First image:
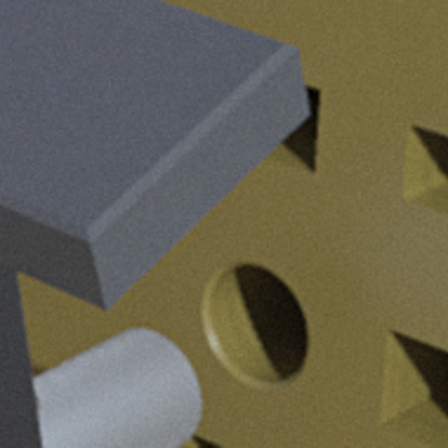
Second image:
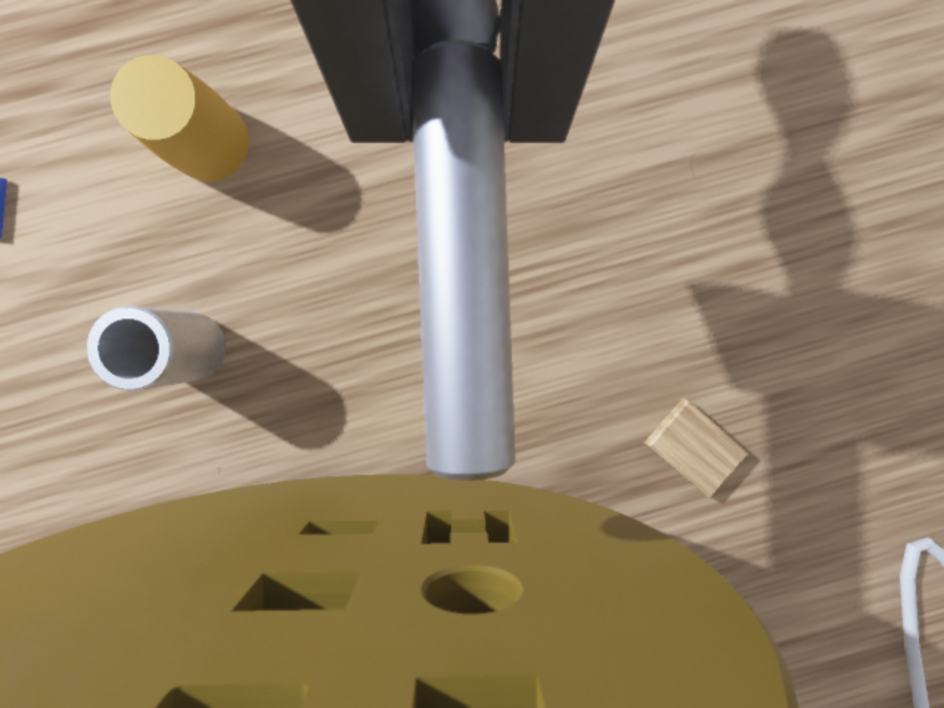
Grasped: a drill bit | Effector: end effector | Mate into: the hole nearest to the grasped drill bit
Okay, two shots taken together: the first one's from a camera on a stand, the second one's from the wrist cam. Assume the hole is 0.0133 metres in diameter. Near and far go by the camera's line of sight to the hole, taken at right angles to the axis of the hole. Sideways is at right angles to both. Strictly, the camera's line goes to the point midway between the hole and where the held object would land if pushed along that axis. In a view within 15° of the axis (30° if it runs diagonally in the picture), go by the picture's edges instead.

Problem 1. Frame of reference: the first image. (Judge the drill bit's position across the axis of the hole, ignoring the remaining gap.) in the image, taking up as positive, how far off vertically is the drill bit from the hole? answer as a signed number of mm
-1.0 mm
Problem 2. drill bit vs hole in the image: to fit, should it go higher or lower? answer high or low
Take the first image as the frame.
high
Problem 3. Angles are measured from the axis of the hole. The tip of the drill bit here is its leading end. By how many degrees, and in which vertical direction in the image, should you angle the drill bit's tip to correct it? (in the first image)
2° down
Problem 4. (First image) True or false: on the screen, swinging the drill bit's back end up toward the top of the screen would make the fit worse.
False
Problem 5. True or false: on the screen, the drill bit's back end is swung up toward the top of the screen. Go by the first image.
False
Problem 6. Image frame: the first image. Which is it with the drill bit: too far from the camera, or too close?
Too far from the camera, 0.8 mm.
